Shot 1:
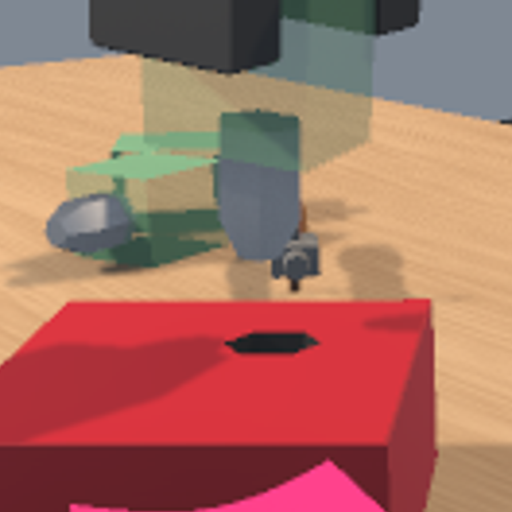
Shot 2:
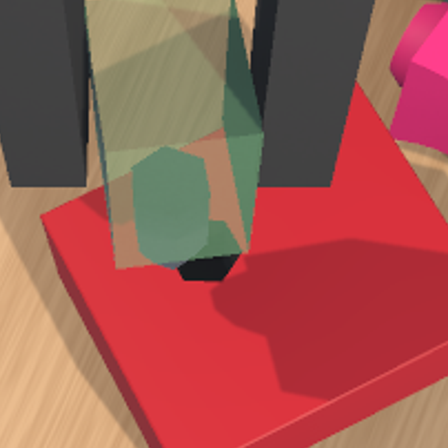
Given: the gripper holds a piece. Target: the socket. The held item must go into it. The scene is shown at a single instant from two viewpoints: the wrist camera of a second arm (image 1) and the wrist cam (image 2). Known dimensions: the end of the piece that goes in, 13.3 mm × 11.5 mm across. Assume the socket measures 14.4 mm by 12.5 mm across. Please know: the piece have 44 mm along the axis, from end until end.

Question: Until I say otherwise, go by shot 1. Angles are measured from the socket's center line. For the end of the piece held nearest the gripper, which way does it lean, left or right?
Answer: right
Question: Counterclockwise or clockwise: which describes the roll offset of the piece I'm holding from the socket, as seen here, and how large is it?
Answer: Clockwise, 19°.
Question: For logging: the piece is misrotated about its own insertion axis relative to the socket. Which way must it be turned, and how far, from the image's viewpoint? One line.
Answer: counterclockwise 19 degrees
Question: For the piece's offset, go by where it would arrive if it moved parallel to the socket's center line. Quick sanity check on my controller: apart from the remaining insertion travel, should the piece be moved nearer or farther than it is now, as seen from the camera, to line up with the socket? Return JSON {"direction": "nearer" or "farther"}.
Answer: {"direction": "nearer"}
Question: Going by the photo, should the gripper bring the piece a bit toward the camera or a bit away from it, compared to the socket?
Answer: A bit toward the camera, 8.5 mm.
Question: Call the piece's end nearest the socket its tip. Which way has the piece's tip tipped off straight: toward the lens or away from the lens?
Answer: Away from the lens, by 5°.
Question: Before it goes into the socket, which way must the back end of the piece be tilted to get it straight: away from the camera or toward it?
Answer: The back end must be tilted 5° away from the camera.
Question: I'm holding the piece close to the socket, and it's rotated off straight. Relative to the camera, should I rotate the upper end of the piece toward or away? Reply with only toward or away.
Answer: away
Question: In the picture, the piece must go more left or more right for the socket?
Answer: More right
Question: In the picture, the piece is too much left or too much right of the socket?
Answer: Too much left
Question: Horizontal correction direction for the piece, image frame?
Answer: right
